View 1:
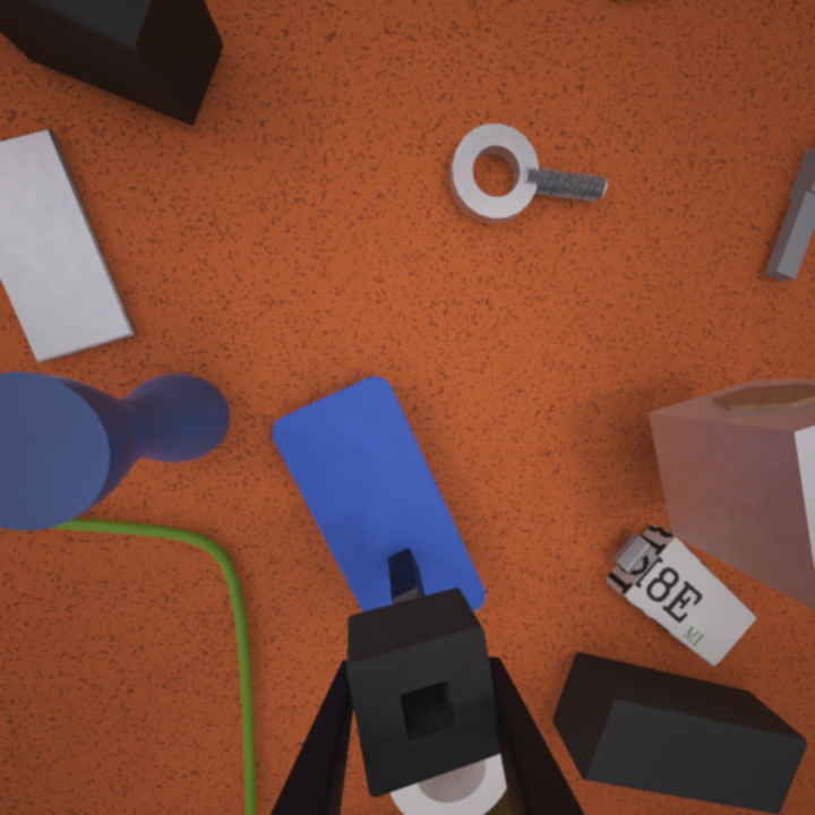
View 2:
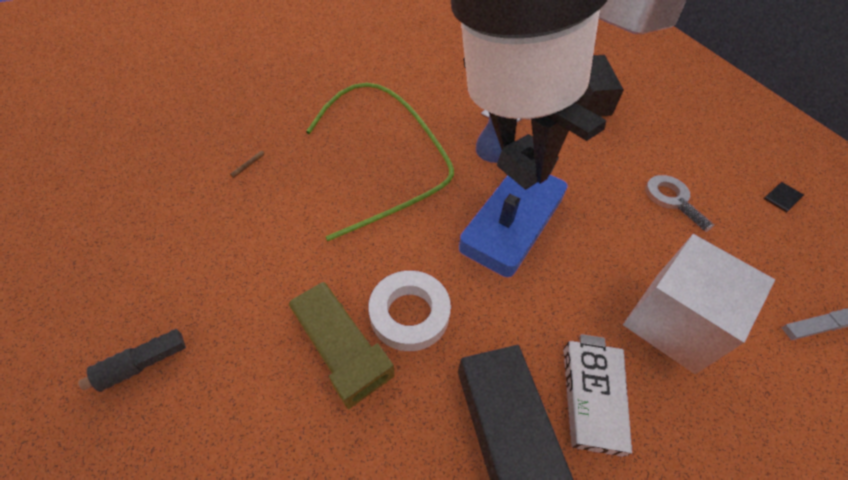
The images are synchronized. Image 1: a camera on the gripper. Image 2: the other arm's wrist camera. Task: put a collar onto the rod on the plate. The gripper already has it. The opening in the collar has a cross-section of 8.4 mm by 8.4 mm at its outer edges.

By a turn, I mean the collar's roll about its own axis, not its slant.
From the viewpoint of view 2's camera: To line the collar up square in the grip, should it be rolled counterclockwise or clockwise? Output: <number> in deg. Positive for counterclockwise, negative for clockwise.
-8
